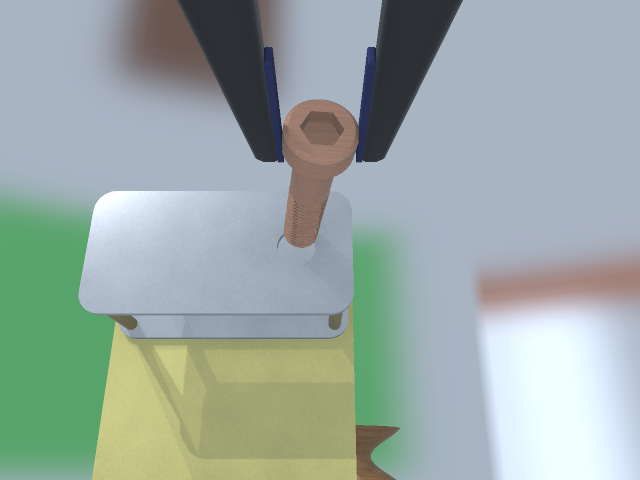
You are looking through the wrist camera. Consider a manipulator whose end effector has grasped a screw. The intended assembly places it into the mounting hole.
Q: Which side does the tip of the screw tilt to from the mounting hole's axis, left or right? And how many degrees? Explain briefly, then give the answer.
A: Tip at (300,232)
50 mm back along its center line: (316,155)
If it were straight, that would be at (294,156)
The difference has a component of 22.6 px right
At about 3.88 px/mm, that's 22.6 / 3.88 = 5.8 mm
Its rear end leans asin(5.8 / 50) = 7° that way, so its tip points left
Answer: left, 7°
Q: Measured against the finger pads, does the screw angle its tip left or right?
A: left
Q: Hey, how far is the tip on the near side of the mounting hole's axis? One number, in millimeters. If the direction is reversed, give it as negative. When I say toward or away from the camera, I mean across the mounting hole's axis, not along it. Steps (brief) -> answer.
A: Tip at (300,232), mounting hole at (296,246)
Gap along the axis ≈ 3.2 mm
Pushed straight in, it lands at (300,236)
Its miss has a component of 9.8 px to the far side
Scale that way ≈ 2.65 px/mm
Offset = 9.8 / 2.65 = 3.7 mm
Answer: -3.7
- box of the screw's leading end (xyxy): [284, 217, 317, 248]
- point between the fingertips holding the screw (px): (320,156)
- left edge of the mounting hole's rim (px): (277,248)
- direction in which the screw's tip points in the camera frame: [-0.12, 0.39, 0.91]
